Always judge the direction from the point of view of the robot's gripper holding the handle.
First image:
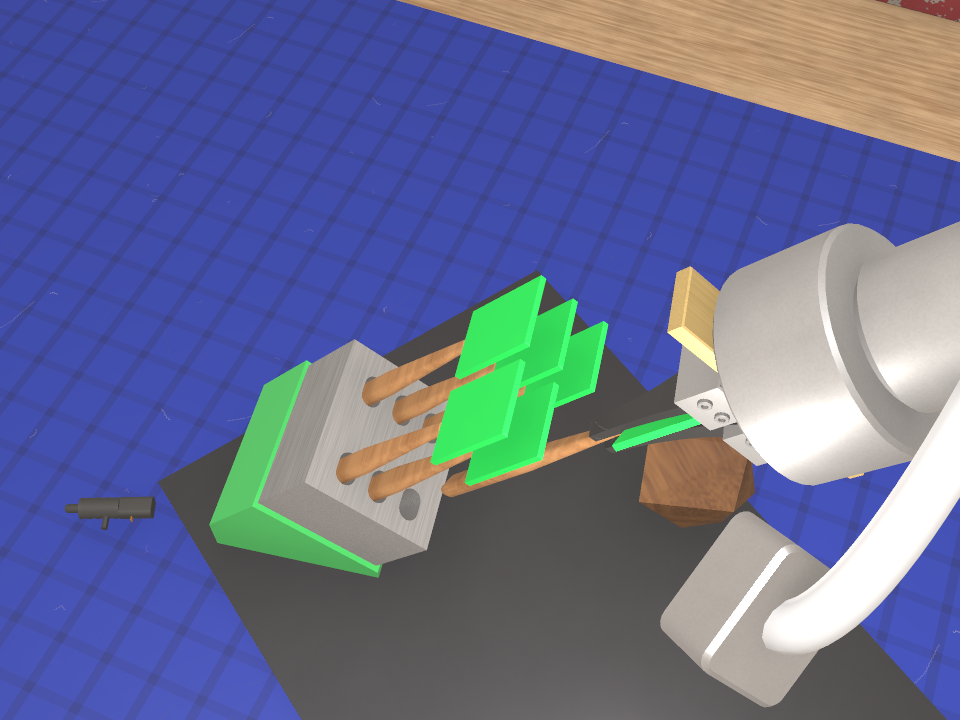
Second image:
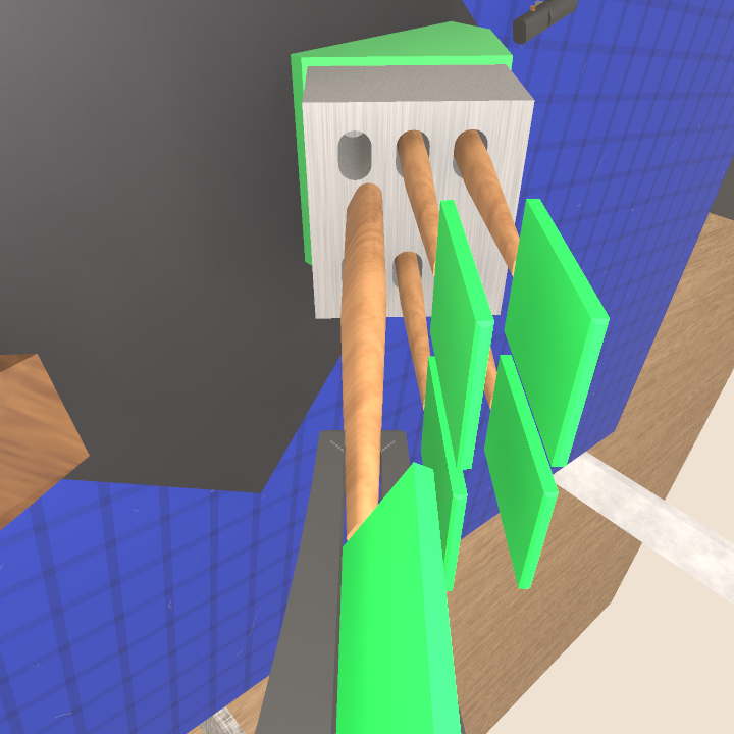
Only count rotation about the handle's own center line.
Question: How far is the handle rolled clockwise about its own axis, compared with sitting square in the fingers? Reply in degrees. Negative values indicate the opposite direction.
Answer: +27
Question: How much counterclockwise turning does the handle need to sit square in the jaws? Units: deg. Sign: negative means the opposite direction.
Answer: +27
